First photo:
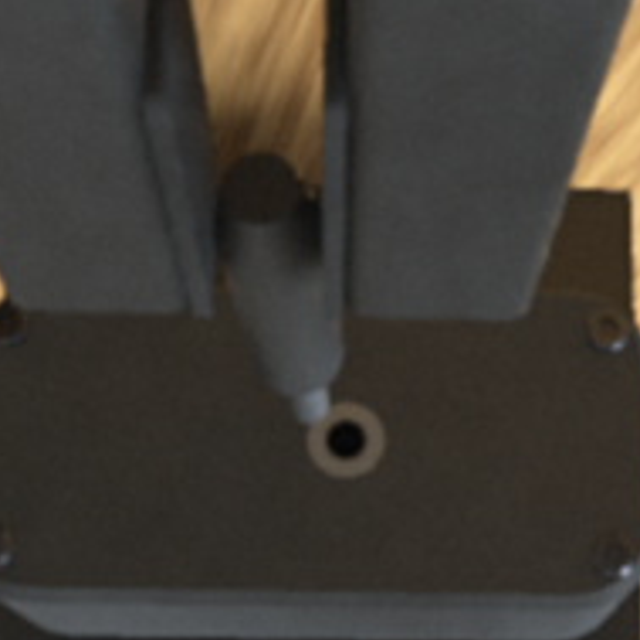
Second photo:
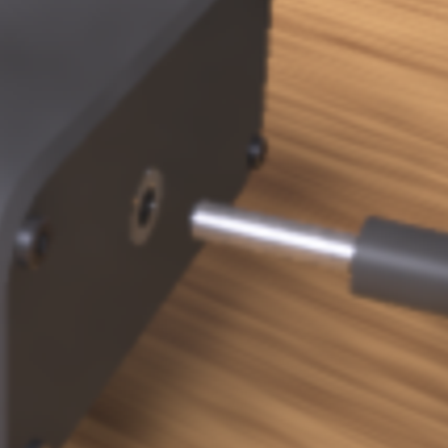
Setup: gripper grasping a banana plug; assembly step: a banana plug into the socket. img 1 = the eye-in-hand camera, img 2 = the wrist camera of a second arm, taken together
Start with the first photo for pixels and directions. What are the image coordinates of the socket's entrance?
x=346, y=440

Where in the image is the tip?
x=309, y=406

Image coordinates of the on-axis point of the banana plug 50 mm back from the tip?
x=265, y=211

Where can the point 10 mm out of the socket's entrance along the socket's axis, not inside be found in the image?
x=344, y=413

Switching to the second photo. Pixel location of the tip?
x=194, y=218

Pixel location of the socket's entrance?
x=146, y=206

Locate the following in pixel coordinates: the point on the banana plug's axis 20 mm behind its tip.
x=379, y=259

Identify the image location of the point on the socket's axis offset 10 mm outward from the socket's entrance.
x=237, y=228

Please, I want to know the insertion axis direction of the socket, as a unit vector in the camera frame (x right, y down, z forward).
[-0.93, -0.19, 0.30]

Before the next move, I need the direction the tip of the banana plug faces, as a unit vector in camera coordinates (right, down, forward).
[-0.94, -0.18, 0.29]

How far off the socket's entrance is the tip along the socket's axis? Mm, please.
4.0 mm

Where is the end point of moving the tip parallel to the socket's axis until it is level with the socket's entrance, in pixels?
x=158, y=209

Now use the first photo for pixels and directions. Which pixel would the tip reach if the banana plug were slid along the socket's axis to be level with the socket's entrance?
x=311, y=417

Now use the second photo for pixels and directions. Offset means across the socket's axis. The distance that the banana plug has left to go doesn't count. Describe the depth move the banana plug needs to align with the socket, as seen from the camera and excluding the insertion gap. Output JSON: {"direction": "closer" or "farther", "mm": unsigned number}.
{"direction": "closer", "mm": 4.5}

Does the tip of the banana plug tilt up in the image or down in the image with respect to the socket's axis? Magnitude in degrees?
Down, 1°

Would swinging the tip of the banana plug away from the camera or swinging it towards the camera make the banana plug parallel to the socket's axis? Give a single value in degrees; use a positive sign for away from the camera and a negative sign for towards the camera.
1

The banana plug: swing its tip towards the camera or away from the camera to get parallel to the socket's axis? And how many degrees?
Away, 1°
